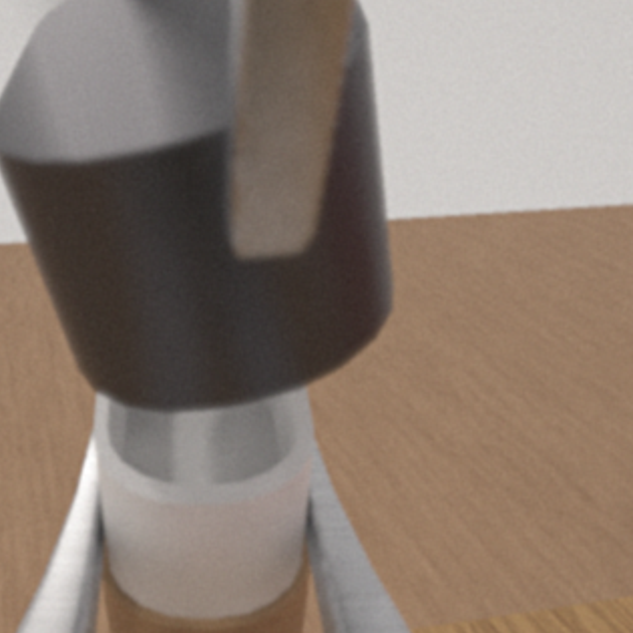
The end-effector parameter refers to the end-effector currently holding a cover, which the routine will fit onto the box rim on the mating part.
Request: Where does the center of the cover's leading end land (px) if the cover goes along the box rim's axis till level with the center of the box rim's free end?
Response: (227, 389)

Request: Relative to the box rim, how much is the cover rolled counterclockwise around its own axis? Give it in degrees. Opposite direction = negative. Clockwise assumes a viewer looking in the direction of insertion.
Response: -2

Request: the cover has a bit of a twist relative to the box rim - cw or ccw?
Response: cw

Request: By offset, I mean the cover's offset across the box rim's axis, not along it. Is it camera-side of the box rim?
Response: Yes.

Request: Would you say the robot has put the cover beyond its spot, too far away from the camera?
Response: No

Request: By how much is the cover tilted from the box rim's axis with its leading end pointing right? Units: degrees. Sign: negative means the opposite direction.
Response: +13

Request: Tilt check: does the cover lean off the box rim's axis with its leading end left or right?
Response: right

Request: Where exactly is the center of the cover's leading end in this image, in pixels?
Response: (229, 253)

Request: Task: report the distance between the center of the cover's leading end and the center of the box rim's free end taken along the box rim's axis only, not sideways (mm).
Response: 20 mm

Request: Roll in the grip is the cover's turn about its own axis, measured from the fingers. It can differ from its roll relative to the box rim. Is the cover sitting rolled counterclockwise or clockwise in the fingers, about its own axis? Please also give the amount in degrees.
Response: clockwise, 13 deg

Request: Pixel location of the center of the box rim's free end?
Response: (200, 367)

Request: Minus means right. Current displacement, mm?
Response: -4 mm

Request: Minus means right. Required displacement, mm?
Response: 4 mm

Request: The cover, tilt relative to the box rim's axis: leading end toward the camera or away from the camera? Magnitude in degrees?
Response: toward, 2 deg

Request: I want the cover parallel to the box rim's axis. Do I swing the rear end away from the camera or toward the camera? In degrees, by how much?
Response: toward, 2 deg
